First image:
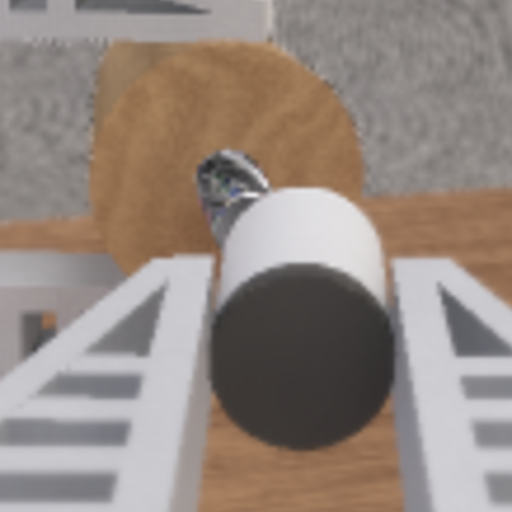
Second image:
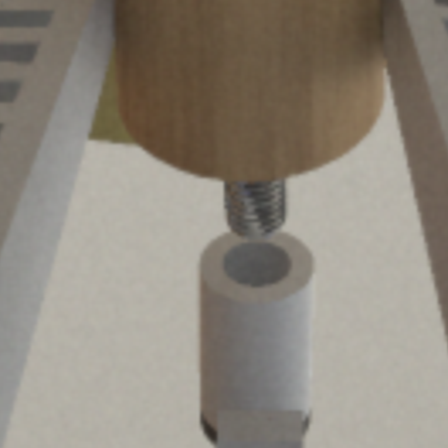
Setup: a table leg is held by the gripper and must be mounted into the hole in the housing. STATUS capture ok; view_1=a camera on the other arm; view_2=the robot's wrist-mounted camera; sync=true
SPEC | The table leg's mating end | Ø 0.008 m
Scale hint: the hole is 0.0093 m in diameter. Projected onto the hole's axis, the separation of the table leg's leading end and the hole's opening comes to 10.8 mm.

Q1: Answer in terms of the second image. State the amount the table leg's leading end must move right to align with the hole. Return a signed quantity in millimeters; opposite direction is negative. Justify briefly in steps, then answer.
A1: Leading end at (256,217), hole at (256,263)
Gap along the axis ≈ 10.8 mm
Pushed straight in, it lands at (255,290)
Its miss has a component of 1.1 px left
Scale that way ≈ 7.6 px/mm
Offset = 1.1 / 7.6 = 0.1 mm
So: 0.1
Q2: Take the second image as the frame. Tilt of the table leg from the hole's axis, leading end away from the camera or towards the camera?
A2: Away
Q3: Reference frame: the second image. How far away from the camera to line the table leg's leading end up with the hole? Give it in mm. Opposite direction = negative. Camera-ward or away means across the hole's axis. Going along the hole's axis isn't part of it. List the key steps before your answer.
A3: The second image: leading end at (256,217), hole at (256,263)
The first image: leading end at (251,229), hole at (302,263)
Let g be the gap along the axis, d the offset away from the second image's camera, and s the offset to the right in the second image
s ≈ -0.1 mm
In the second image it looks 5.4 mm out along the axis: 0.8 g + 0.61 d = 5.4
In the first image it looks -5.3 mm across the axis (right is positive): 1.0 d = -5.3
Solving: g = 10.8 mm, d = -5.3 mm
So: 5.3
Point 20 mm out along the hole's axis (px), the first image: (303,202)
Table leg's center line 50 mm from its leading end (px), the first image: (202,127)
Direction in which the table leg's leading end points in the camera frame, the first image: [0.17, 0.16, -0.97]
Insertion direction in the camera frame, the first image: [0.01, 0.20, -0.98]
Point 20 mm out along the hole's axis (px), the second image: (258,129)
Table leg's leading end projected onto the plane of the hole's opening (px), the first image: (247,264)
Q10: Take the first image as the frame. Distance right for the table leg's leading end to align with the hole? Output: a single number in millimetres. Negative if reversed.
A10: 5.3
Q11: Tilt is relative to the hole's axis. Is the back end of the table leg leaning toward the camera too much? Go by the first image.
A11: No
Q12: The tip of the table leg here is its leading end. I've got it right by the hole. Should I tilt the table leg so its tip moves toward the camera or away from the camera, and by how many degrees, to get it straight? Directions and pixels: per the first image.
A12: Tip away from the camera, 3°
